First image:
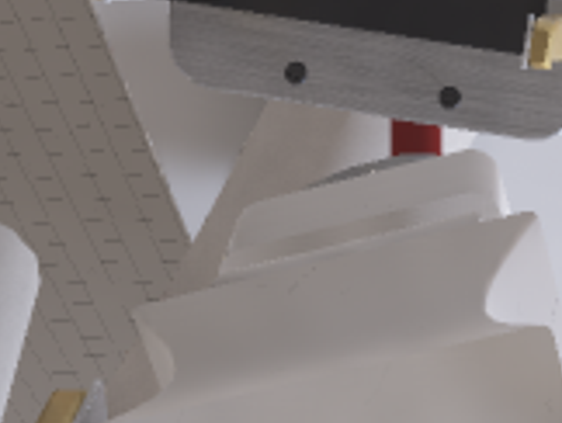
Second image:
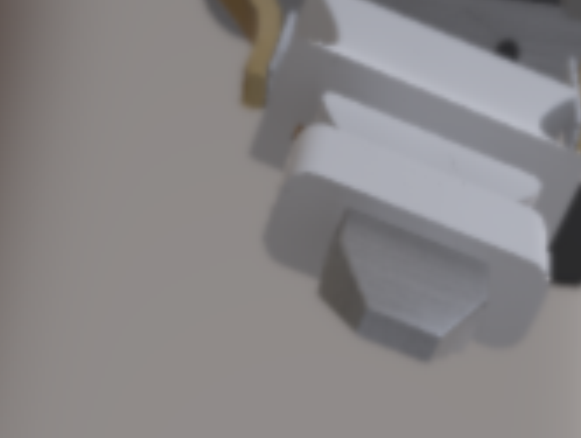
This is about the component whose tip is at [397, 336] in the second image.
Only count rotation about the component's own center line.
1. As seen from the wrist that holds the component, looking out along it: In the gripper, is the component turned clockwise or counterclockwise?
counterclockwise

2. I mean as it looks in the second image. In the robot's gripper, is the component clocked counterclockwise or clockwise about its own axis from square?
clockwise
